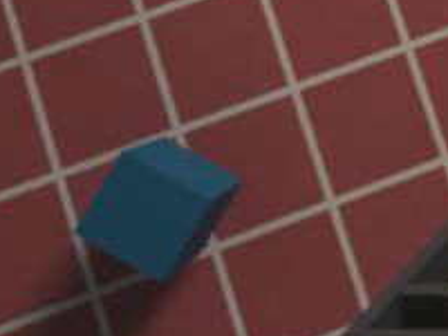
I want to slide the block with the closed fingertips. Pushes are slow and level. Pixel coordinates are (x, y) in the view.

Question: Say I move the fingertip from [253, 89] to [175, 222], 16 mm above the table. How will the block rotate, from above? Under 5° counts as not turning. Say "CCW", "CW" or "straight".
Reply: CW
